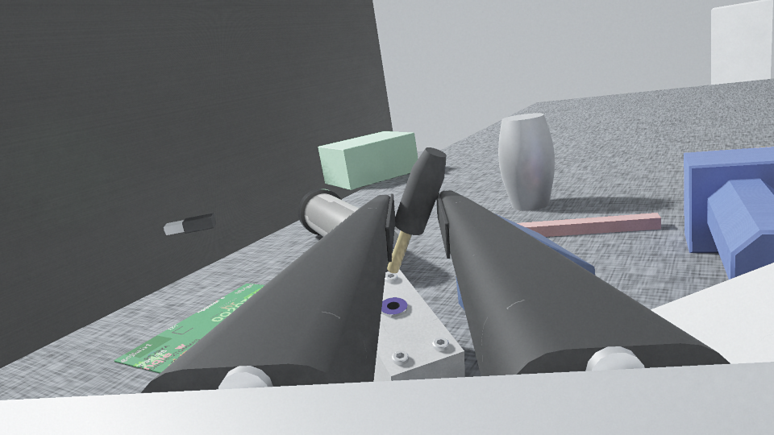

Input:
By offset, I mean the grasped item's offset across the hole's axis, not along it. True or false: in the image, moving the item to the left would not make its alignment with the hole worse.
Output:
True
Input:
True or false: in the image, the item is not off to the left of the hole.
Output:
True
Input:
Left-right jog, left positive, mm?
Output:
1 mm
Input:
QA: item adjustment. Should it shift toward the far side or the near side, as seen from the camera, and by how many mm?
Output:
Far side, 2 mm
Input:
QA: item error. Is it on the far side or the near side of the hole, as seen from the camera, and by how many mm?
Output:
Near side, 2 mm
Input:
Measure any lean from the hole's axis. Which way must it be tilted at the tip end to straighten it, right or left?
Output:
right
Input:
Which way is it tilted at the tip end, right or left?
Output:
left
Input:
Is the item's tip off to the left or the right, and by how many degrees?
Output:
The left, 22°
